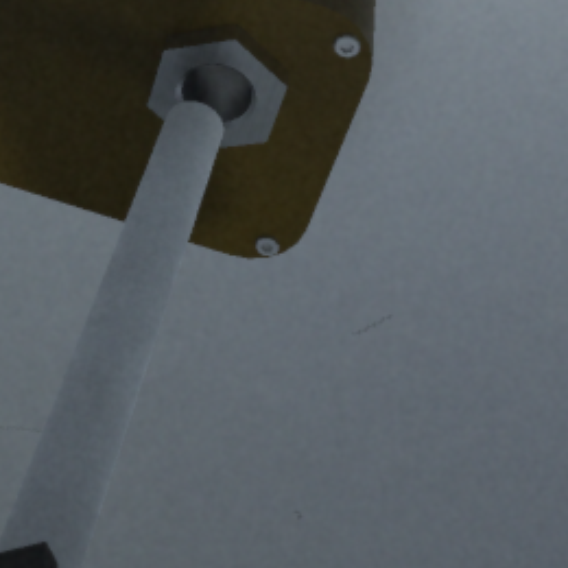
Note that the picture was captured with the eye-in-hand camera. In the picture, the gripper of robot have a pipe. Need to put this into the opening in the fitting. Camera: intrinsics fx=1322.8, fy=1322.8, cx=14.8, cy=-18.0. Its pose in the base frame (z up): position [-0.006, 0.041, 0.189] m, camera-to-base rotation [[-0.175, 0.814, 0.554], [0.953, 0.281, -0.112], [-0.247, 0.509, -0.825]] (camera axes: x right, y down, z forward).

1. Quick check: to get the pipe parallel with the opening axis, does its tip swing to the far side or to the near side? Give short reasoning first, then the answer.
If it were straight, the pipe would be seen about 38° from end-on
It's seen about 36° from end-on
Its back end leans 38 - 36 = 2° to the near side, so its tip points to the far side
Answer: near side
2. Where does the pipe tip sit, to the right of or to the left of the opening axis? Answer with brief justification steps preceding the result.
Tip at [194, 125], opening at [215, 96]
Gap along the axis ≈ 8.5 mm
Pushed straight in, it lands at [201, 95]
Its miss has a component of 14.4 px left
Scale that way ≈ 6.06 px/mm
Offset = 14.4 / 6.06 = 2.4 mm
Answer: left
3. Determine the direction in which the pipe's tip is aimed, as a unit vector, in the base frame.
[0.02, 0.07, -1.00]
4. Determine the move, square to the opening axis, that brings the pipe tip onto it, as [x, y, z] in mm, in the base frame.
[-0.6, 2.3, 0.0]
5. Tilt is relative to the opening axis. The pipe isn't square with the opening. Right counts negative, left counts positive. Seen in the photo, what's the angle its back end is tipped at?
4°
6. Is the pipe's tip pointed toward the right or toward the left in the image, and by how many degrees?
Toward the right, 4°
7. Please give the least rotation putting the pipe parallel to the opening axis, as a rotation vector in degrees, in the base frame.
[-4, 1, 0]
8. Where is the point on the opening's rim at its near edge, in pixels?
[222, 68]
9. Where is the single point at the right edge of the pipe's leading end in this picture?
[222, 133]
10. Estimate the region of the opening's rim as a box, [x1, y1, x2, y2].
[181, 67, 251, 125]
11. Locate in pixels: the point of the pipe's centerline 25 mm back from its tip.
[160, 221]
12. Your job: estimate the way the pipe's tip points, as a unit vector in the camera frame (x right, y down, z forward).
[0.31, -0.47, 0.83]
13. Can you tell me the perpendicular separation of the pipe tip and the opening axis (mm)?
2.4
